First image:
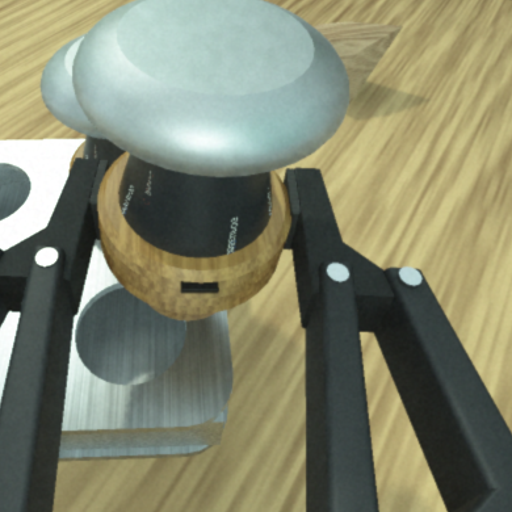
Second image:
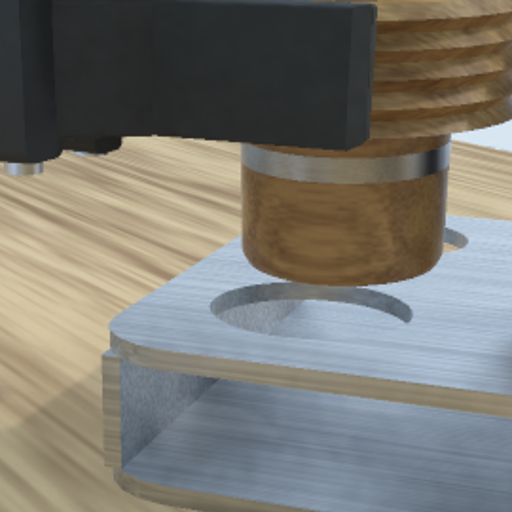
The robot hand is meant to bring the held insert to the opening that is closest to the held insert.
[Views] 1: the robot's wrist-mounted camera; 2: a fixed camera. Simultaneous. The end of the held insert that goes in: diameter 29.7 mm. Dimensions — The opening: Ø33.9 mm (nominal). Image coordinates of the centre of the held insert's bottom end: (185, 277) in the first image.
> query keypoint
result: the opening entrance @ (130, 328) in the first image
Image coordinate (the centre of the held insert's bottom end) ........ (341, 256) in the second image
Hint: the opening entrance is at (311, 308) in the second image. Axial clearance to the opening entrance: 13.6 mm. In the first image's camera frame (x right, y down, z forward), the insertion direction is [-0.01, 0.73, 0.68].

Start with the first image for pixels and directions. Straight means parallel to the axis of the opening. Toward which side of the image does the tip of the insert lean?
Left
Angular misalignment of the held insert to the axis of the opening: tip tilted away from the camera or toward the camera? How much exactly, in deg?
Away, 1°
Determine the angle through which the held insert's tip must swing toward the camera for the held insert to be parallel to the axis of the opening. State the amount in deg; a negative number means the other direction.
1
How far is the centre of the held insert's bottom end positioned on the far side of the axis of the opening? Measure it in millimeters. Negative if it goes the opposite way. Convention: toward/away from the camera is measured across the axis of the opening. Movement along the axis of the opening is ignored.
8
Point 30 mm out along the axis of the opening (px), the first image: (123, 272)
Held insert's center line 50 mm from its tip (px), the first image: (200, 157)
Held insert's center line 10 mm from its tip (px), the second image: (343, 189)
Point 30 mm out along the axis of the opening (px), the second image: (319, 124)
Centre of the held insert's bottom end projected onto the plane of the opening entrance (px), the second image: (337, 343)
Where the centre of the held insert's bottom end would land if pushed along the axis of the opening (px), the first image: (185, 301)
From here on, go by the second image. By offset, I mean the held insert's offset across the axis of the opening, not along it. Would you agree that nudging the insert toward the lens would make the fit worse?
Yes
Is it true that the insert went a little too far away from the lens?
No
